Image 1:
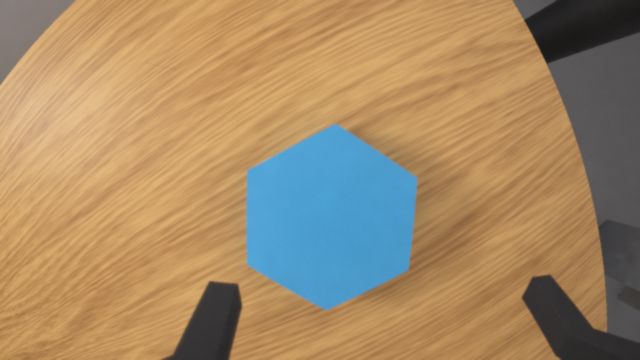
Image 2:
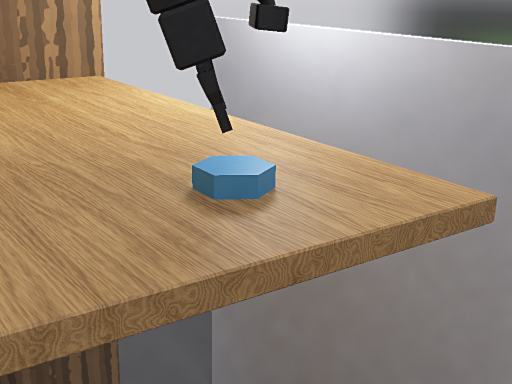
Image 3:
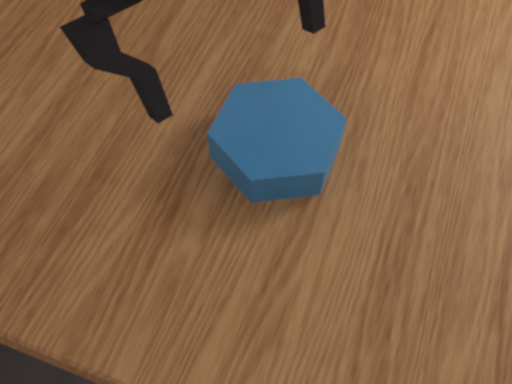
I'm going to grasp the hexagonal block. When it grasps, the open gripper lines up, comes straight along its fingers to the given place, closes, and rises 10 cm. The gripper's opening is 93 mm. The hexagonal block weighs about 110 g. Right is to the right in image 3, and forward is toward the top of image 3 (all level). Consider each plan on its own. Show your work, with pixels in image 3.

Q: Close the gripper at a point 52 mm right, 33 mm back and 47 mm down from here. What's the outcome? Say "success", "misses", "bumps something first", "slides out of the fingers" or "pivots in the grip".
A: Open fingertips: (269, 216) and (390, 132)
Their height above the table: 29 mm
Way in: clear.
Between the pads: nothing. They close 7 mm to the side of it.
Answer: misses

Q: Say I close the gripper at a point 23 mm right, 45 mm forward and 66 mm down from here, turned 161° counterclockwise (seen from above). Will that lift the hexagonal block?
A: Open fingertips: (211, 107) and (342, 74)
Their height above the table: 10 mm
Way in: clear.
The fingers overlap it by 17 mm from their tips.
They only catch its edge, so the first finger pushes it aside.
Answer: No

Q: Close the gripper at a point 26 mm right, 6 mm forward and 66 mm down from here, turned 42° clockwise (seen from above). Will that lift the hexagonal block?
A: Open fingertips: (210, 132) and (356, 141)
Their height above the table: 10 mm
Way in: clear.
The fingers overlap it by 17 mm from their tips.
Width at the pads: 81 mm
Once gripped, the pads press on it about 10° from head-on.
Weight: about 110 g
Center of mass: (276, 138)
The pads can hold that.
Answer: Yes.

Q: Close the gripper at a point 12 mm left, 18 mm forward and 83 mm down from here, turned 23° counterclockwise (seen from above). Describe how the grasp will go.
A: Open fingertips: (187, 189) and (257, 92)
Their height above the table: -8 mm
Way in: a finger hits the table at (175, 178).
Answer: A finger hits the table on the way in.

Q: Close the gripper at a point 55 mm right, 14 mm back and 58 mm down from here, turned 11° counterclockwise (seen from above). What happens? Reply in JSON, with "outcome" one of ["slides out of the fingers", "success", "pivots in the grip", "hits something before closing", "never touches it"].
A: Open fingertips: (285, 207) and (376, 111)
Their height above the table: 18 mm
Way in: clear.
The fingers overlap it by 9 mm from their tips.
They meet a corner or a slope.
That's too steep for friction to hold.
Answer: {"outcome": "slides out of the fingers"}
